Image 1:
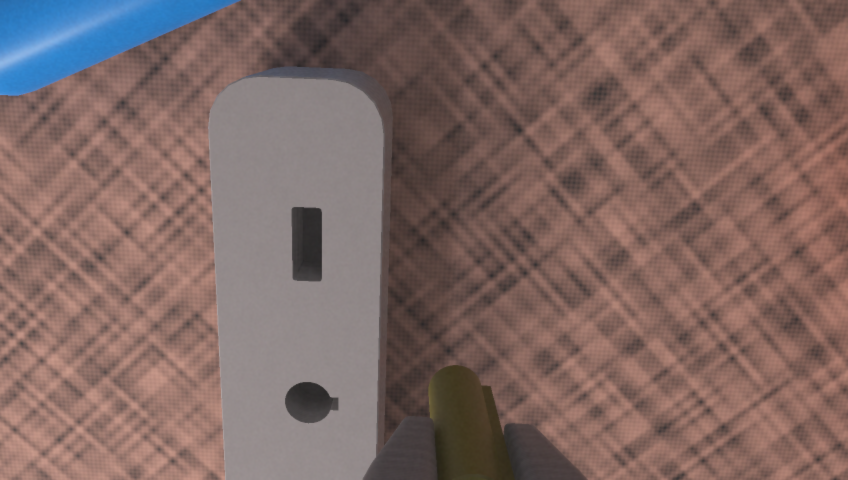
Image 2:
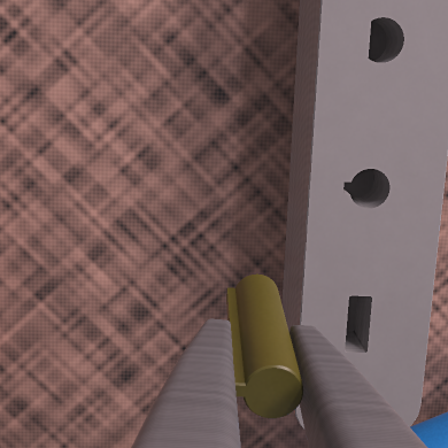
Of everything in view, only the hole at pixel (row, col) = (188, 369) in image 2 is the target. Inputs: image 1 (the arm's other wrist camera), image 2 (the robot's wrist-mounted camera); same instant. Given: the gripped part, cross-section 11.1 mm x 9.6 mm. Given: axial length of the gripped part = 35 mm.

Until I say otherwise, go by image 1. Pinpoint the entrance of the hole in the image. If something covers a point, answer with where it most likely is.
(308, 402)

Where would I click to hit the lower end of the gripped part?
(454, 389)

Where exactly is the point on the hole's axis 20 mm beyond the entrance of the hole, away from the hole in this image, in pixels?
(290, 455)

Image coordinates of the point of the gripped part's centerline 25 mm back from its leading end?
(466, 464)

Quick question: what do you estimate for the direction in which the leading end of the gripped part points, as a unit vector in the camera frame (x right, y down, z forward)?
[-0.02, -0.24, 0.97]

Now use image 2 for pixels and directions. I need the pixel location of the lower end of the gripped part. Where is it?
(256, 294)

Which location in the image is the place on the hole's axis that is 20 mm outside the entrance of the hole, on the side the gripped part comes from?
(397, 208)

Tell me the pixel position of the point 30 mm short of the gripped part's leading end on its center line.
(270, 374)

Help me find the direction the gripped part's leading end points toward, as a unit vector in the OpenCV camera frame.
[-0.02, -0.24, 0.97]

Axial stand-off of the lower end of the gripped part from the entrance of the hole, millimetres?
24.7 mm

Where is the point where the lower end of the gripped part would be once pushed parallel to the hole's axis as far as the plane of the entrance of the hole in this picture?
(245, 256)

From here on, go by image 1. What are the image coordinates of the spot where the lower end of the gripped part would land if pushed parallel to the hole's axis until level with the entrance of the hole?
(451, 331)

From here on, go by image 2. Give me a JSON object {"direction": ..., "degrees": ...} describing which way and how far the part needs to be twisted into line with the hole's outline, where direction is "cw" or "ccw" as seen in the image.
{"direction": "ccw", "degrees": 3}

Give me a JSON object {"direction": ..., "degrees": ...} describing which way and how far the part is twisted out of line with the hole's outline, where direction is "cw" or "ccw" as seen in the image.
{"direction": "cw", "degrees": 3}

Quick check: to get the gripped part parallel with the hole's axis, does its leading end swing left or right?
Left

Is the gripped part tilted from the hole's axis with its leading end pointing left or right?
Right

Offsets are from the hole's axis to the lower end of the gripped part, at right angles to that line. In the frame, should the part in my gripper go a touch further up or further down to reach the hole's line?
up

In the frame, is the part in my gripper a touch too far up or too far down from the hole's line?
down

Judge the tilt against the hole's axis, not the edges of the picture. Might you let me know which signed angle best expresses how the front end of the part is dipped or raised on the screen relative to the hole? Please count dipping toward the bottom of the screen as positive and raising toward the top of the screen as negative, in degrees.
-3°

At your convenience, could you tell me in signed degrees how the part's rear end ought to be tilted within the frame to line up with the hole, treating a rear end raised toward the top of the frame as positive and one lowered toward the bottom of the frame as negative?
+3°

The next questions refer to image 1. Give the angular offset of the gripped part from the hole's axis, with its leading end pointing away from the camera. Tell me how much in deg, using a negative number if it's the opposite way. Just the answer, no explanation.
+3

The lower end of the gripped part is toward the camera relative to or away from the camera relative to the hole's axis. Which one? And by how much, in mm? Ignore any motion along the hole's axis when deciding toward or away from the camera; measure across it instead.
Toward, 22.1 mm

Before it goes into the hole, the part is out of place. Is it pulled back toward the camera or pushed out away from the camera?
Pulled back
